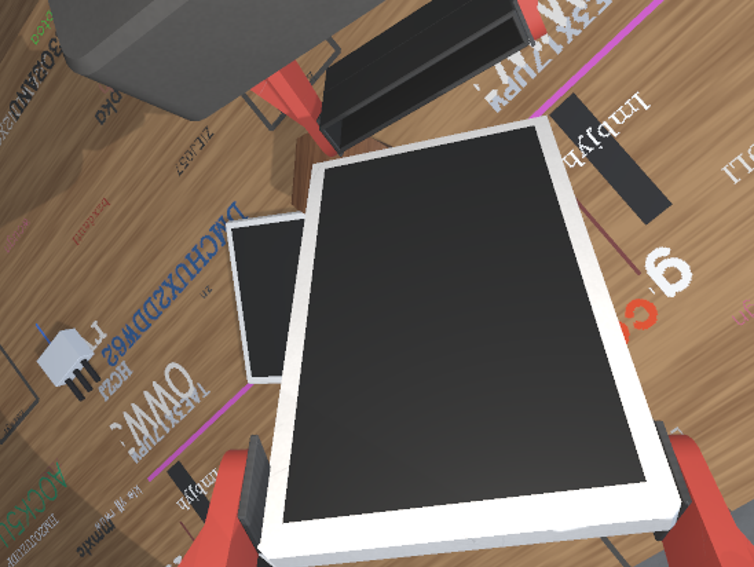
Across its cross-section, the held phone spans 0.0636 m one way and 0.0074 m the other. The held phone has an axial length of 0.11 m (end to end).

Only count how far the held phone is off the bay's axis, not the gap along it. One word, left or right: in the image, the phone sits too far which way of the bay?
right
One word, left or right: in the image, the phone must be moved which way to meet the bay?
left
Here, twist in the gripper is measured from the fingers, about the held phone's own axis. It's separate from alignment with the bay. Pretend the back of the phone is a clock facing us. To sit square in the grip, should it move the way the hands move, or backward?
It should move the way the hands move, 11°.
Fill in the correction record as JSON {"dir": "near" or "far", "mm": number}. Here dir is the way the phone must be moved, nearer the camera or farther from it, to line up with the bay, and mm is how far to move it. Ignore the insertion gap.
{"dir": "near", "mm": 3}
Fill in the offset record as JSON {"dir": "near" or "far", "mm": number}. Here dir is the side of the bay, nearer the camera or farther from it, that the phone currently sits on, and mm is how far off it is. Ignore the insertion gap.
{"dir": "far", "mm": 3}
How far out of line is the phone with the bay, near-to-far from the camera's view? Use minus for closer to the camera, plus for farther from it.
+3 mm
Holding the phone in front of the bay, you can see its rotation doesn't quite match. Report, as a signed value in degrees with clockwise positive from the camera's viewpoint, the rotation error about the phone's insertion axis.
+19 degrees
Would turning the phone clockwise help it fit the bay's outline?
No.
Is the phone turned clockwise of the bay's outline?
Yes.
